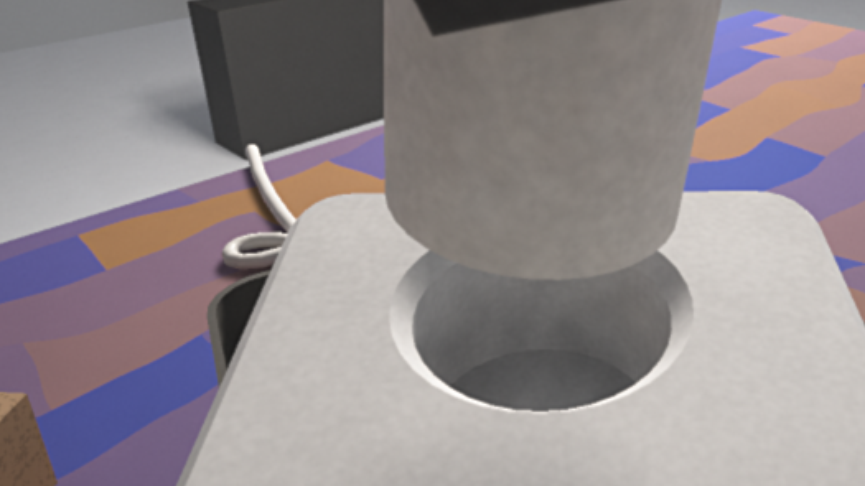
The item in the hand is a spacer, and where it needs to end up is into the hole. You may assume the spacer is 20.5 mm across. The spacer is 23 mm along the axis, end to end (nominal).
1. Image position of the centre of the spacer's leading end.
(533, 191)

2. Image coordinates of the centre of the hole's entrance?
(541, 300)

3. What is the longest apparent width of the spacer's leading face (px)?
294 px

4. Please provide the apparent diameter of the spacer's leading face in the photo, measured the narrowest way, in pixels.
152 px

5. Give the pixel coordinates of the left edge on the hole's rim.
(410, 303)

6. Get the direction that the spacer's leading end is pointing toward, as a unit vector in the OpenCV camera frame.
[-0.10, 0.85, 0.52]

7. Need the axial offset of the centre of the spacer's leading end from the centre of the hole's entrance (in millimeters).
11.5 mm

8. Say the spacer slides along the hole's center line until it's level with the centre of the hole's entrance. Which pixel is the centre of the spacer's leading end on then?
(535, 317)

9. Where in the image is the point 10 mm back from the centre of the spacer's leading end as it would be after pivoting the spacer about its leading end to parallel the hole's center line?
(530, 59)

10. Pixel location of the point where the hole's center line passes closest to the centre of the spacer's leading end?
(539, 176)

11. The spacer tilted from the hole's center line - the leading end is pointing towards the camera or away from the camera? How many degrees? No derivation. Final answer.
Towards, 1°

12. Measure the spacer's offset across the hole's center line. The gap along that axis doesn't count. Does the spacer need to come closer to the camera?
No.

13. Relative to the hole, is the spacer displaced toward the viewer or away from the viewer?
Toward the viewer

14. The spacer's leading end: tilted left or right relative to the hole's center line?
Left

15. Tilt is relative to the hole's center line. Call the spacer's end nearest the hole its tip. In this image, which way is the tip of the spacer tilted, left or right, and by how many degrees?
Left, 6 degrees
